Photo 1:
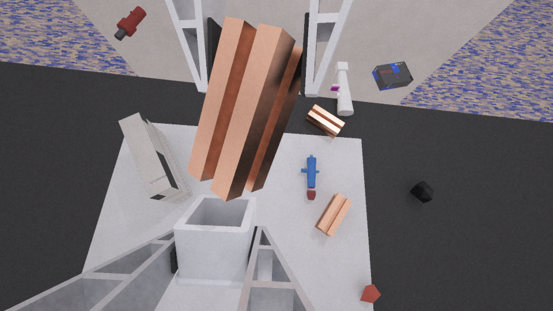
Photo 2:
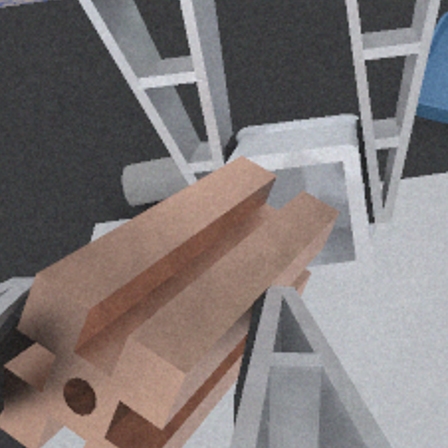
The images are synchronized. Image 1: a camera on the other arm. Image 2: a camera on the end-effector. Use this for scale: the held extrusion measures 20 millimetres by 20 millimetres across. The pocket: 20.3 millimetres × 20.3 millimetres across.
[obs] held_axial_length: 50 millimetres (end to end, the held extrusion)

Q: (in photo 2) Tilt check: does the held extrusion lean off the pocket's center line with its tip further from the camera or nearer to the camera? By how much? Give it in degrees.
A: 6° nearer
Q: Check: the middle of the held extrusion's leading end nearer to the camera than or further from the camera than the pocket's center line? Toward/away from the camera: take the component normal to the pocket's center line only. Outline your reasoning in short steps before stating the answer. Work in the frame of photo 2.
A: Photo 2: tip at (268, 231), pocket at (298, 217)
Photo 1: tip at (226, 180), pocket at (220, 210)
Let g be the gap along the axis, d the offset away from photo 2's camera, and s the offset to the right in photo 2
s ≈ -4.8 mm
In photo 2 it looks 3.3 mm out along the axis: 0.34 g + 0.94 d + 0.05 s = 3.3
In photo 1 it looks 10.6 mm out along the axis: 0.86 g + 0.39 d + 0.32 s = 10.6
Solving: g = 14.8 mm, d = -1.6 mm
Answer: nearer
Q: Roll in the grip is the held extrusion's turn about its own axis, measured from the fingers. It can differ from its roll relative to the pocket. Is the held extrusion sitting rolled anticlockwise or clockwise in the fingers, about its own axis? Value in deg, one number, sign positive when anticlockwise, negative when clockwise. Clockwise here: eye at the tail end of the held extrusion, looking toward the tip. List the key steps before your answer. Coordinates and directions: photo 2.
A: Across its tip, its midline runs from (221, 203) to (317, 260)
Square in the fingers, that would run from (217, 222) to (322, 240)
So it's rolled about 22° clockwise
Answer: -22
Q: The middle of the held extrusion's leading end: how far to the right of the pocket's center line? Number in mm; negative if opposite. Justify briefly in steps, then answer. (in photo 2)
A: Tip at (268, 231), pocket at (298, 217)
Gap along the axis ≈ 14.8 mm
Pushed straight in, it lands at (277, 204)
Its miss has a component of 24.2 px to the left
Scale that way ≈ 5.07 px/mm
Offset = 24.2 / 5.07 = 4.8 mm
Answer: -4.8
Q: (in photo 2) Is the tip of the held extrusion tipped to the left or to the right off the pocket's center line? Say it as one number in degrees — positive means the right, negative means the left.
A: 17
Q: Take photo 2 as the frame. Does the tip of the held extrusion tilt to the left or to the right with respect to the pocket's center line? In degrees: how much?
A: 17° right
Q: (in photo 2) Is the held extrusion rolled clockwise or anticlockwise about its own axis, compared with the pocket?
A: clockwise
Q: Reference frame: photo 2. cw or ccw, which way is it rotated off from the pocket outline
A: cw
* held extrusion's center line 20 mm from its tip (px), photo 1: (242, 130)
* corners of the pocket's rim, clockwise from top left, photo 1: (204, 197), (249, 199), (240, 226), (184, 224)
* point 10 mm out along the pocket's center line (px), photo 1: (219, 188)
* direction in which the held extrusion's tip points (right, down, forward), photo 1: [-0.34, 0.89, 0.29]
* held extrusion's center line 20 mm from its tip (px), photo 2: (213, 279)
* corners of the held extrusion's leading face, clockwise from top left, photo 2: (241, 155), (339, 211), (295, 307), (202, 249)
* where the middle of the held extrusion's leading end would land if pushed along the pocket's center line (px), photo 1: (227, 215)
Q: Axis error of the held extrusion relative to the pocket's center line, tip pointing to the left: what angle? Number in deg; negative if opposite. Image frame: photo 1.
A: 17
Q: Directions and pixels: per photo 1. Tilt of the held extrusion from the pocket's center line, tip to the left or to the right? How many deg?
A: 17° left
